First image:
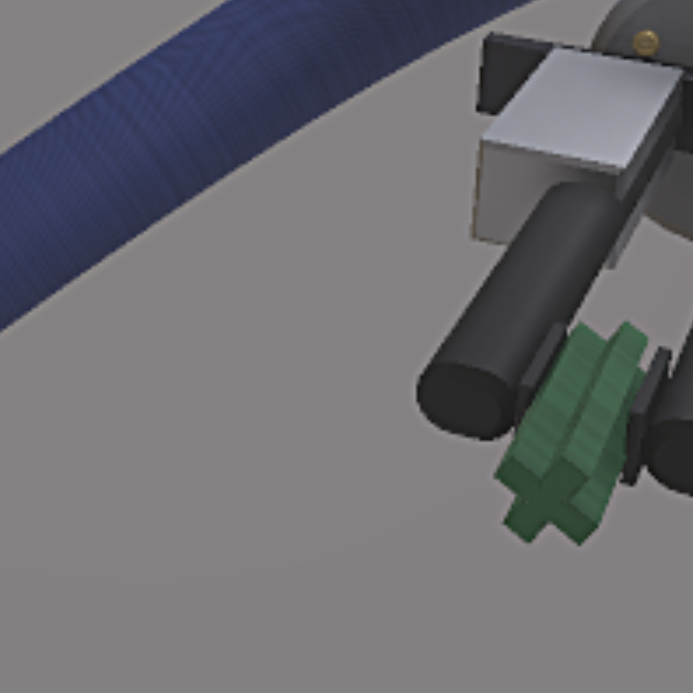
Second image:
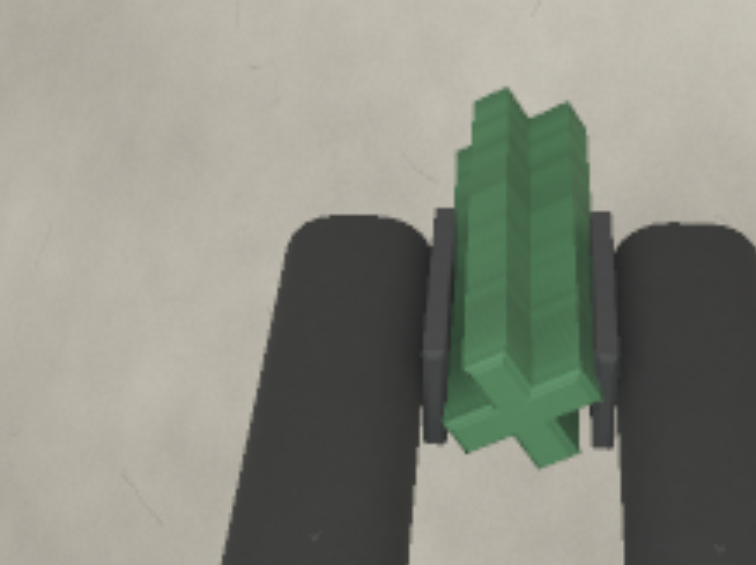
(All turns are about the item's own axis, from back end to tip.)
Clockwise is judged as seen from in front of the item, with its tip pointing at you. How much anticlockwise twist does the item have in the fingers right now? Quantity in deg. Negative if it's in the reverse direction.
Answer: -30
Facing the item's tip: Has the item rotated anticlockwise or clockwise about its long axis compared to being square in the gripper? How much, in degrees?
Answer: clockwise, 30°
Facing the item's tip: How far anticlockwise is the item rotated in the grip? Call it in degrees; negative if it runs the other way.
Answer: -30
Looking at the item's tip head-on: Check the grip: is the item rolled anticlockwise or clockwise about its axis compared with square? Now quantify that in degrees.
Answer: clockwise, 30°
